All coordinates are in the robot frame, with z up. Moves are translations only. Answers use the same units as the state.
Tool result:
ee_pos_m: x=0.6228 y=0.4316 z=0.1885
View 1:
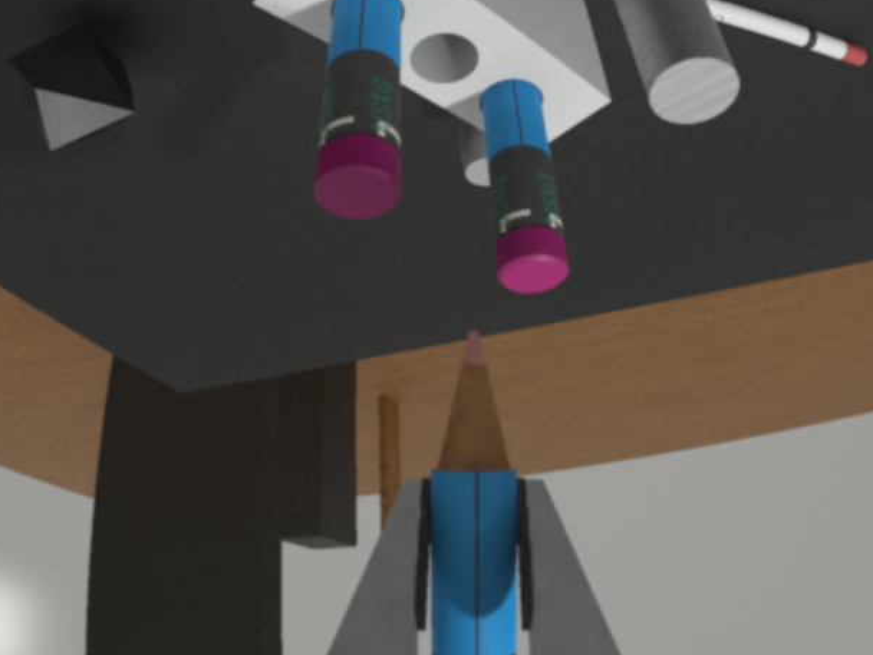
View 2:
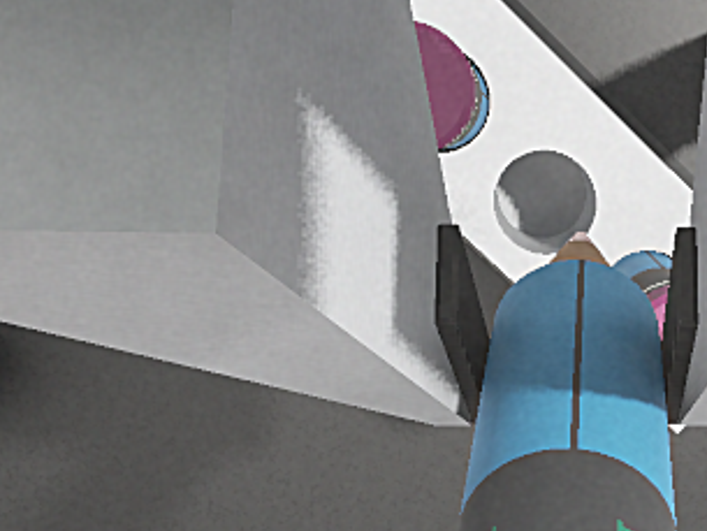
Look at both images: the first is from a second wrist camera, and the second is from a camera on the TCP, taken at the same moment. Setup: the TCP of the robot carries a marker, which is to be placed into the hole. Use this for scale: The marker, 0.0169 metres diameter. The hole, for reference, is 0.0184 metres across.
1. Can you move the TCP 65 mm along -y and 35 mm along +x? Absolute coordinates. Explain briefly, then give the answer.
Now at x=0.6228 y=0.4316 z=0.1885
Move by x=0.0350 y=-0.0650 z=0.0000
x: 0.6228 + 0.0350 = 0.6578
y: 0.4316 - 0.0650 = 0.3666
z: 0.1885 + 0.0000 = 0.1885
=> x=0.6578 y=0.3666 z=0.1885
